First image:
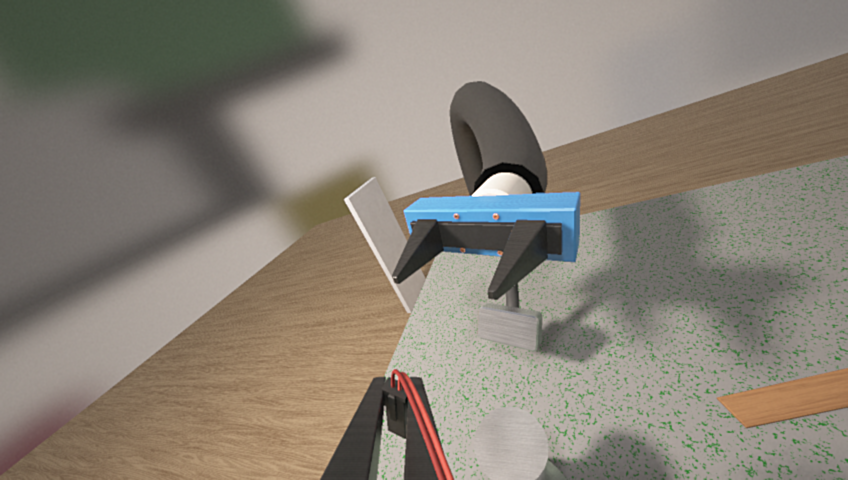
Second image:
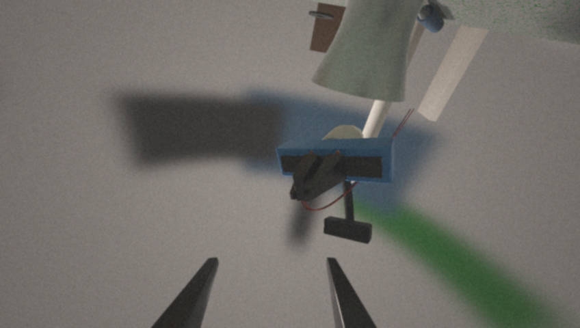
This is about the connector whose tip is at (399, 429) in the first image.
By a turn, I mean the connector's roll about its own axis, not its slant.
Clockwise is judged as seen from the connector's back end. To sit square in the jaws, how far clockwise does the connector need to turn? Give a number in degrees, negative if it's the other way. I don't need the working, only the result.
-24
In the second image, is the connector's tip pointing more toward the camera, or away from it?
Toward
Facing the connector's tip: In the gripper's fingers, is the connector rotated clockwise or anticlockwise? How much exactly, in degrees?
Anticlockwise, 24 degrees
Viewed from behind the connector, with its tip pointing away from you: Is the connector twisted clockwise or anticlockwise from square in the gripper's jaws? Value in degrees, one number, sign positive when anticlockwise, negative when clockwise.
-24
